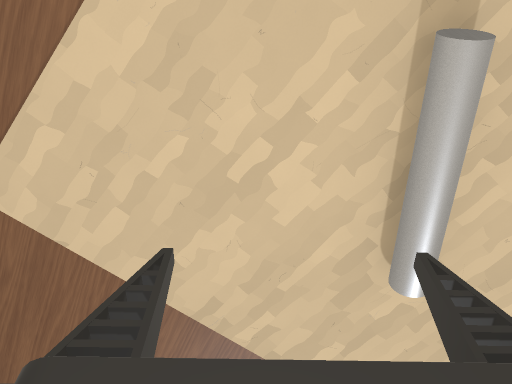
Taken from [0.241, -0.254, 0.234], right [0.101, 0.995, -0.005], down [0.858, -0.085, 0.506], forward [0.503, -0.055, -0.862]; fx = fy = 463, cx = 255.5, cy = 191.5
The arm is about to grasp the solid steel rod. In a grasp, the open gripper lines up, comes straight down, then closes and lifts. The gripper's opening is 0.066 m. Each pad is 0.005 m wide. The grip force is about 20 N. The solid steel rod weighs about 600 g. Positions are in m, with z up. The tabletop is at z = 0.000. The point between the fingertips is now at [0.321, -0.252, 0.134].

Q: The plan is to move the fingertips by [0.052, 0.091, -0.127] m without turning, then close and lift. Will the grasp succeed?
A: Yes

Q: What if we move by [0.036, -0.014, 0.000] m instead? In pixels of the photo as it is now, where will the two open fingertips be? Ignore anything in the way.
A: [150, 349] and [360, 352]
